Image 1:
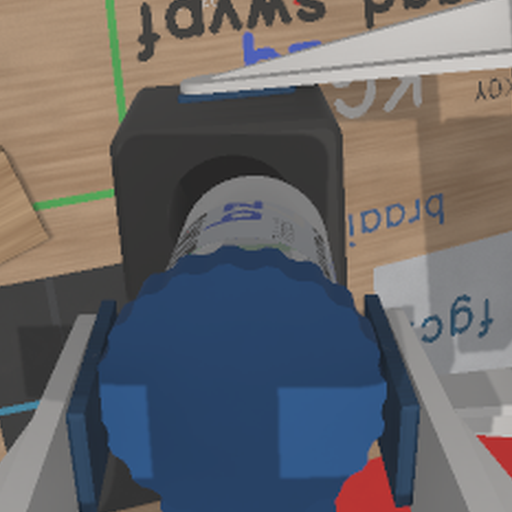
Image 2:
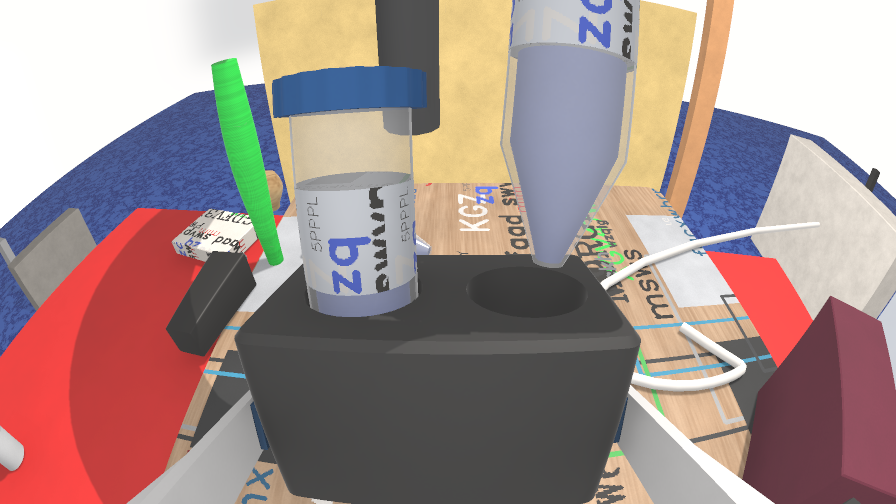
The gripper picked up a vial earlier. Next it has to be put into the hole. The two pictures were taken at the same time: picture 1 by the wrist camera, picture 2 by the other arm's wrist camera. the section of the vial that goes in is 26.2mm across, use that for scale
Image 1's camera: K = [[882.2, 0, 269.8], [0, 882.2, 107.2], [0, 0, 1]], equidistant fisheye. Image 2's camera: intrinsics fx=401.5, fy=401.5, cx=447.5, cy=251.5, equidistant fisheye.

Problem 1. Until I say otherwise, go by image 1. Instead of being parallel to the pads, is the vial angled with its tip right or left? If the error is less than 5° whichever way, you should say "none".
none
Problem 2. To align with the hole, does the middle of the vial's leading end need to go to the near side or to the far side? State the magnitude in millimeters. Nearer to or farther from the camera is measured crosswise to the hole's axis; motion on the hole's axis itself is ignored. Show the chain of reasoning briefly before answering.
Image 1: tip at (257, 215), hole at (233, 218)
Image 2: tip at (547, 262), hole at (527, 288)
Let g be the gap along the axis, d the offset away from image 1's camera, and s the offset to the right in image 1
s ≈ 5.1 mm
In image 1 it looks -0.6 mm out along the axis: 0.34 g + 0.94 d - 0.04 s = -0.6
In image 2 it looks 5.8 mm out along the axis: 0.91 g - 0.06 d - 0.4 s = 5.8
Solving: g = 8.4 mm, d = -3.5 mm
Final answer: Far side, 3.5 mm
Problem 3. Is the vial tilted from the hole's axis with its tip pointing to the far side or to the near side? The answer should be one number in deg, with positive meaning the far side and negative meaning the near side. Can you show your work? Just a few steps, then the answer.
If it were straight, the vial would be seen about 20° from end-on
It's seen about 14° from end-on
Its rear end leans 20 - 14 = 6° to the near side, so its tip points to the far side
Final answer: 6
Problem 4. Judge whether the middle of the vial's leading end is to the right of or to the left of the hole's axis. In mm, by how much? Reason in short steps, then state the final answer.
Tip at (257, 215), hole at (233, 218)
Gap along the axis ≈ 8.3 mm
Pushed straight in, it lands at (256, 202)
Its miss has a component of 23.7 px right
Scale that way ≈ 4.66 px/mm
Offset = 23.7 / 4.66 = 5.1 mm
Final answer: Right, 5.1 mm
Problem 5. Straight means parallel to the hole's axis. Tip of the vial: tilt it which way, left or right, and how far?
3° to the left
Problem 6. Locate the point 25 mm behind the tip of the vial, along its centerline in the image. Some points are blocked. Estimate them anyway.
(254, 249)
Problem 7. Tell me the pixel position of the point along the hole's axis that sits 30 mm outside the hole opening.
(233, 273)
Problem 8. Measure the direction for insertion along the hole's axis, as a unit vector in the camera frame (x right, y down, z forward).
[-0.04, -0.22, 0.98]
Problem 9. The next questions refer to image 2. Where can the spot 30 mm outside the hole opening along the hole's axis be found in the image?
(532, 158)
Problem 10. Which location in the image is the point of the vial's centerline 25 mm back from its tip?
(564, 145)
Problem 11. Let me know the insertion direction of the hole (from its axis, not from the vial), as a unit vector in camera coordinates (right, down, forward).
[0.02, 0.94, 0.33]
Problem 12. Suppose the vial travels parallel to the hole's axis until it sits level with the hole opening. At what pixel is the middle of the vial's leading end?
(545, 298)
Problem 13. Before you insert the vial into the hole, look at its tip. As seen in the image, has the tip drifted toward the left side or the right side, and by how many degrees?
The left side, 5 degrees
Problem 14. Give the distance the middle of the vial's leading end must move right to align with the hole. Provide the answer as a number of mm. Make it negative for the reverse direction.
-4.3
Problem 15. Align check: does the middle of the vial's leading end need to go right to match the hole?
No
